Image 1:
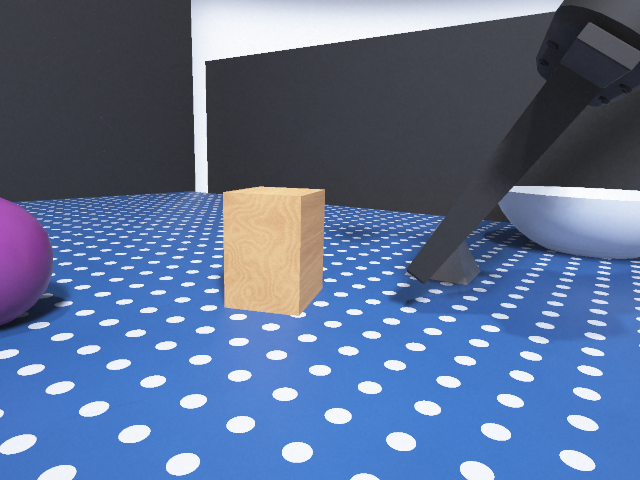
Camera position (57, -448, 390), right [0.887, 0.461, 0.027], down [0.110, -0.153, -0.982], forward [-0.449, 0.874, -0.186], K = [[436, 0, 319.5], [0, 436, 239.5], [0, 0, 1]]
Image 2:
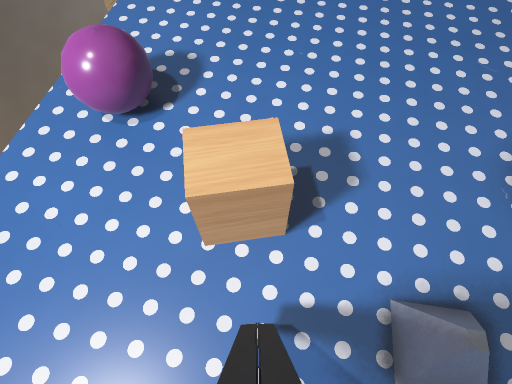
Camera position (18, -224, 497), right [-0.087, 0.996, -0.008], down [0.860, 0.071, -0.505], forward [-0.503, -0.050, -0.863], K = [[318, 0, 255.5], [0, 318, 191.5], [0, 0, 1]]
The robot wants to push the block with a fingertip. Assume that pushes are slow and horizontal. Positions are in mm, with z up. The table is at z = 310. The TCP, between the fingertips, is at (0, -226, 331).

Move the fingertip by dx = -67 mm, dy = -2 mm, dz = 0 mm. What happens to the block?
It slides, and turns counterclockwise by about 10° (seen from above).
